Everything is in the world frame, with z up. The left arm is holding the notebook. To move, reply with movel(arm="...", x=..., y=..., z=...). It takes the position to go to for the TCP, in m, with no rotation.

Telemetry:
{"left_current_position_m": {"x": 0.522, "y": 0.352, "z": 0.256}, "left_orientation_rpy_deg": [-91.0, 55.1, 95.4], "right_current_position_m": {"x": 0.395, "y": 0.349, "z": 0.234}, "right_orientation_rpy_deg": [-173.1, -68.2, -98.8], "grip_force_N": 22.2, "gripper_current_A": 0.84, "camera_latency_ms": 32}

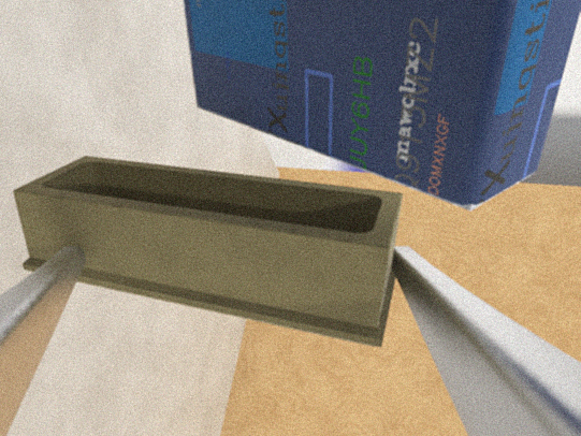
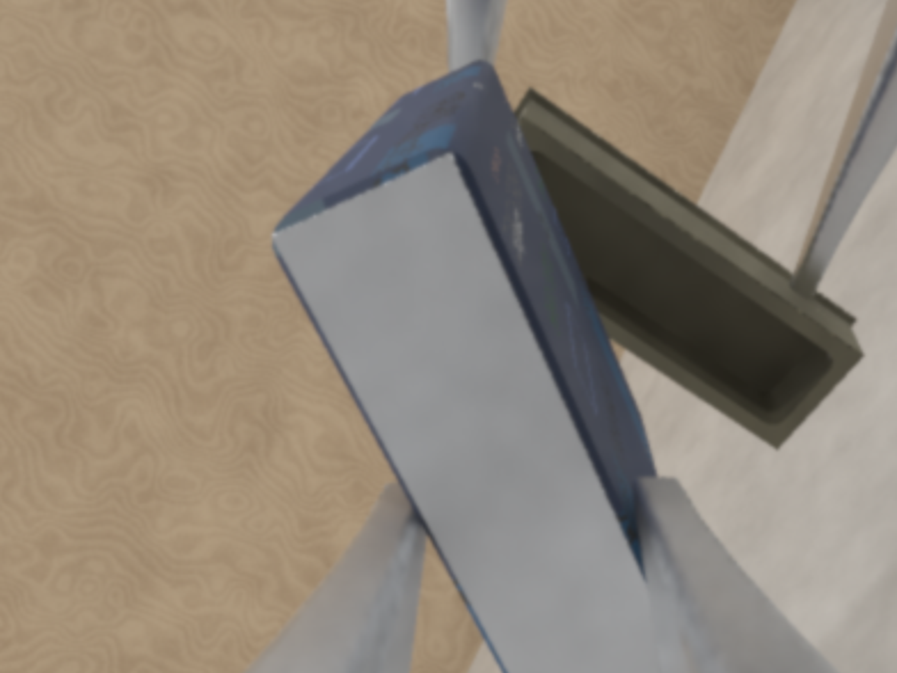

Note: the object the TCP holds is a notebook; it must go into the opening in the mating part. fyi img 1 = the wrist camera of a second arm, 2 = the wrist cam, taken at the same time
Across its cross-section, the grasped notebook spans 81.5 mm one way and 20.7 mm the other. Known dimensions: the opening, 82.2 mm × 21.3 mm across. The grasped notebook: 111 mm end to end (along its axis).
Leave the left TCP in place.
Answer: movel(arm="left", x=0.522, y=0.352, z=0.256)
